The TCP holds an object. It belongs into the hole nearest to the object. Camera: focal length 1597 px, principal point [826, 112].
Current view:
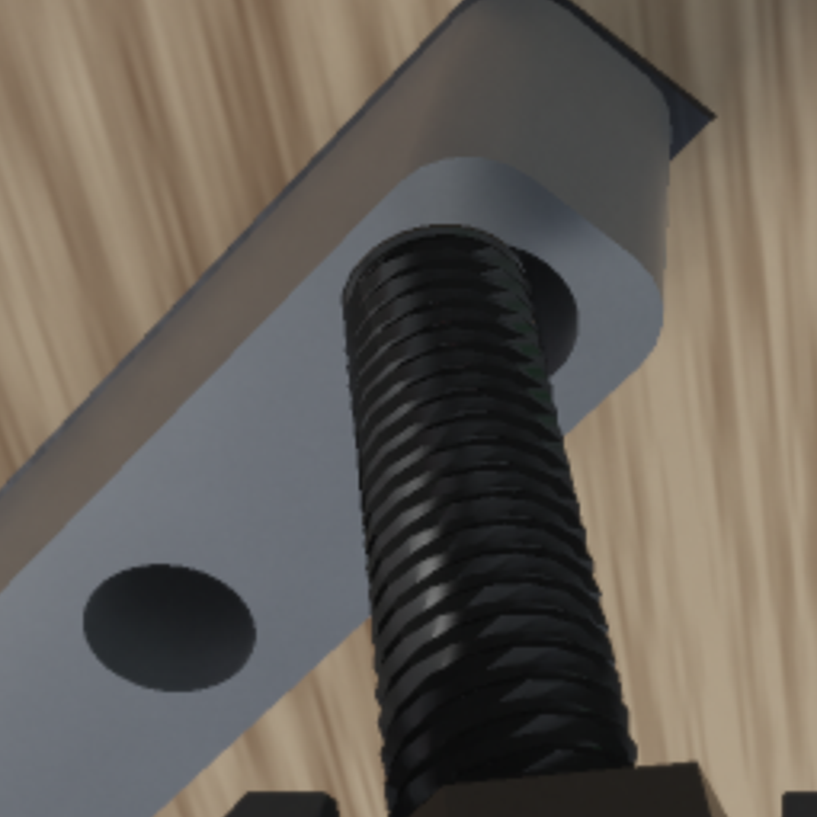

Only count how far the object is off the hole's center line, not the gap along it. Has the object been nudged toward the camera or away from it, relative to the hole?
Toward it

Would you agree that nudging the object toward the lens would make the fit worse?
Yes

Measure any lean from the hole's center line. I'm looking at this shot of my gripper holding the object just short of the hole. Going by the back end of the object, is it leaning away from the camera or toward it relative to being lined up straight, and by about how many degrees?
Away from the camera, 6°

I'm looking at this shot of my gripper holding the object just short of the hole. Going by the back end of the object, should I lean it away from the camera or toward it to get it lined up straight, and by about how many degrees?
Toward the camera, 6°

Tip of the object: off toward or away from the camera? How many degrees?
Toward, 6°

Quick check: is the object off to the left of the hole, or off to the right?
It's off to the left.

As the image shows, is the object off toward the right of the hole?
No

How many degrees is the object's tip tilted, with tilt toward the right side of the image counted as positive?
-15°

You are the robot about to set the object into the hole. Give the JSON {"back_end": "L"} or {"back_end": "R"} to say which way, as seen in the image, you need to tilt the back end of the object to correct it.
{"back_end": "L"}
